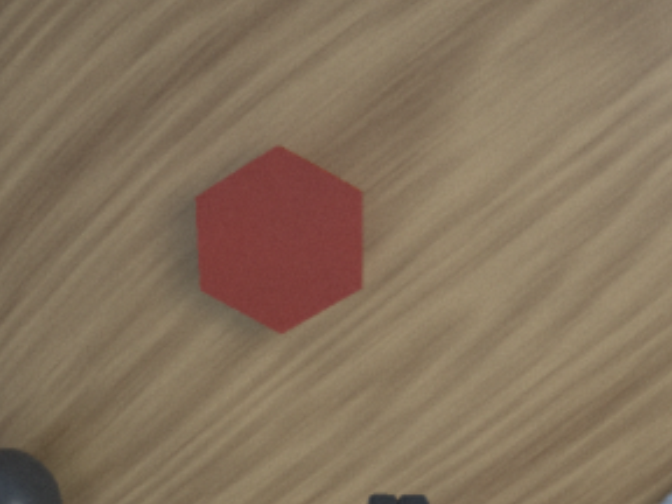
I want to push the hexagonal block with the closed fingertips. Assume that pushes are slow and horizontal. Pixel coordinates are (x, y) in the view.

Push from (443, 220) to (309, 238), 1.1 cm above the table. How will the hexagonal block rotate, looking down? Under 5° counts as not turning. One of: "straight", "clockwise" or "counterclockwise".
straight
